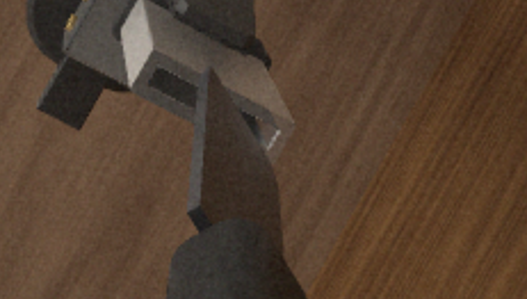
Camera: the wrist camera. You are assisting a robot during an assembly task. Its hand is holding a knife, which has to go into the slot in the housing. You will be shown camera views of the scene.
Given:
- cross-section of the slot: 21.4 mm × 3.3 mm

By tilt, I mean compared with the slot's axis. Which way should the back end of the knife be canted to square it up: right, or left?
It should be canted right.
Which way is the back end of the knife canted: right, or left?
It's canted left.
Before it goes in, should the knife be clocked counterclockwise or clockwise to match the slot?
counterclockwise
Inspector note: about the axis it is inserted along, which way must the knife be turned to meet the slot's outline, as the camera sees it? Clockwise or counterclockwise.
counterclockwise
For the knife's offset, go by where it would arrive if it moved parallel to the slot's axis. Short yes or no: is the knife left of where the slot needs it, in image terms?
No
